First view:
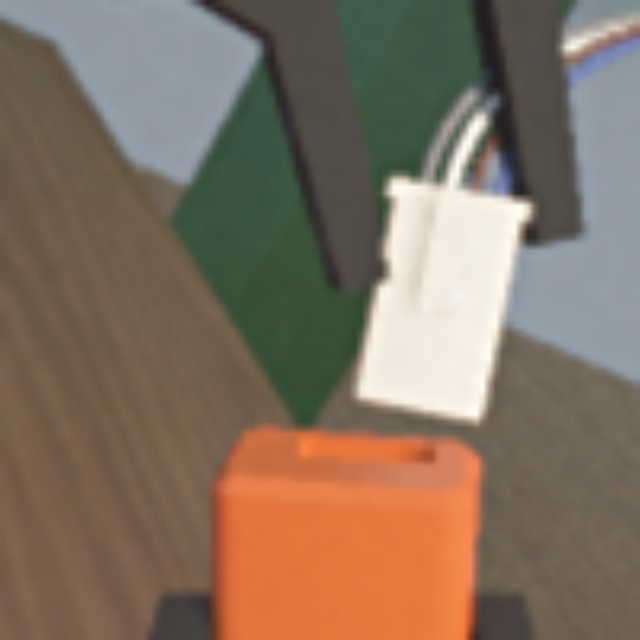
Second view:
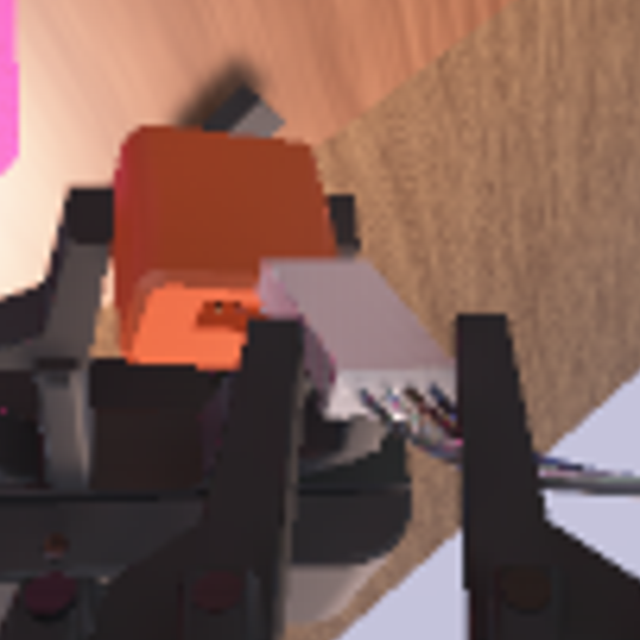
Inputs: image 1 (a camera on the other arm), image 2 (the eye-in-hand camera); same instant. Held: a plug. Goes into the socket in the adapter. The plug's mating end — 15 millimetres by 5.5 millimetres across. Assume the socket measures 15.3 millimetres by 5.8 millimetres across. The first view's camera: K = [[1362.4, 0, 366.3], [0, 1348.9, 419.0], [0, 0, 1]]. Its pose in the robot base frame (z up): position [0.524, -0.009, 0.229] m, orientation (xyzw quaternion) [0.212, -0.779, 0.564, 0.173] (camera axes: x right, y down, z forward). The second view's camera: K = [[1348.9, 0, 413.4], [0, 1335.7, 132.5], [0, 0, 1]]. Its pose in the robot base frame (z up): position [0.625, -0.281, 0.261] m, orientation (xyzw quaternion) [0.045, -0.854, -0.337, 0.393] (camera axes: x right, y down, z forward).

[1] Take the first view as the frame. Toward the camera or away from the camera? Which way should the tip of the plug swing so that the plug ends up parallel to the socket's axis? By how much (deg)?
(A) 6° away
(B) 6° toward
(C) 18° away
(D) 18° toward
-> C
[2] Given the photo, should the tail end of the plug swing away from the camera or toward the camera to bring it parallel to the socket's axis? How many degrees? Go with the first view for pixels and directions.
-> toward, 18°
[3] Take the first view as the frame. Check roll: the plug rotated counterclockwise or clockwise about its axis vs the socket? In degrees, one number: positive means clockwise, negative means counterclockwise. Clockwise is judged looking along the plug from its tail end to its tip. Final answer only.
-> 1
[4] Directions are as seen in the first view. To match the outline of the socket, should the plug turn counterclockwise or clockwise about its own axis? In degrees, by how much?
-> counterclockwise, 1°
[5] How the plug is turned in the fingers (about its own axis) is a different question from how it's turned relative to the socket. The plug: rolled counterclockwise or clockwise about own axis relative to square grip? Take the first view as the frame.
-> clockwise
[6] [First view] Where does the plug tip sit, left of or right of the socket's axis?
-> right
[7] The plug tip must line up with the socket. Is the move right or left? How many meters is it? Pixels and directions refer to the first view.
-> left, 0.006 m
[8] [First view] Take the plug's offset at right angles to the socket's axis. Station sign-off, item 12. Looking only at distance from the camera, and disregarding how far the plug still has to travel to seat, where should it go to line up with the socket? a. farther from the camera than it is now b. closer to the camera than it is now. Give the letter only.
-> b
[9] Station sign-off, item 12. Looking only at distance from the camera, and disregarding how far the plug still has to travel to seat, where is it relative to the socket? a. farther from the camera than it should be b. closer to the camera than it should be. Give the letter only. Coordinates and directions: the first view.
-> a
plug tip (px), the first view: (417, 408)
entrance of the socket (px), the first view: (367, 450)
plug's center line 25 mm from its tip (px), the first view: (458, 206)
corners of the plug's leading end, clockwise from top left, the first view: (354, 396), (359, 396), (479, 420), (478, 421)
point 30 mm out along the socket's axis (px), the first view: (376, 190)
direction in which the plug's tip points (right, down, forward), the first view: [-0.19, 0.98, 0.03]
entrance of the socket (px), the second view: (253, 318)
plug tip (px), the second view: (313, 277)
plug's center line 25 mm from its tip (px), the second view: (392, 384)
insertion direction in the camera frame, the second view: [-0.21, -0.67, 0.71]
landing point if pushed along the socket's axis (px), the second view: (310, 267)
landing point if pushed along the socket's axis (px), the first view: (417, 422)
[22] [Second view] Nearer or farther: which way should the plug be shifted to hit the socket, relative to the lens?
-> Farther
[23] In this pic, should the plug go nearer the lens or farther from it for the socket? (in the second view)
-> Farther
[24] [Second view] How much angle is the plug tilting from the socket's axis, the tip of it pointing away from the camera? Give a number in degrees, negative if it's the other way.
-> 14
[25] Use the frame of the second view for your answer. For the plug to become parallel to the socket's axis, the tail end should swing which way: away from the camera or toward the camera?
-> away
